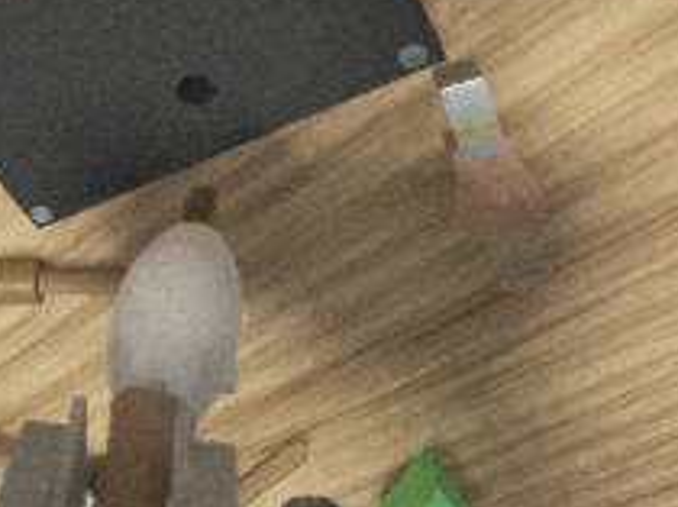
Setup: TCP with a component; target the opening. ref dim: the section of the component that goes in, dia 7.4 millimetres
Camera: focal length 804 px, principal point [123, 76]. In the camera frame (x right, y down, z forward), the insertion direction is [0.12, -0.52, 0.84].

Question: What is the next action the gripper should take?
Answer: Swing the component's back end 7° to the right and 2° further from the camera, pivoting on its leading end. Move the component 3 mm to the left. Then guide it straight in.
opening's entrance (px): [196, 90]
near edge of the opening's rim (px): [197, 74]
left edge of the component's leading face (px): [185, 198]
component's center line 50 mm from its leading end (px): [143, 452]
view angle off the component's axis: 39°
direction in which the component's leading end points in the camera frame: [0.24, -0.48, 0.84]
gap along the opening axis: 35 mm
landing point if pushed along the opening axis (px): [212, 93]
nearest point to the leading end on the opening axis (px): [187, 198]
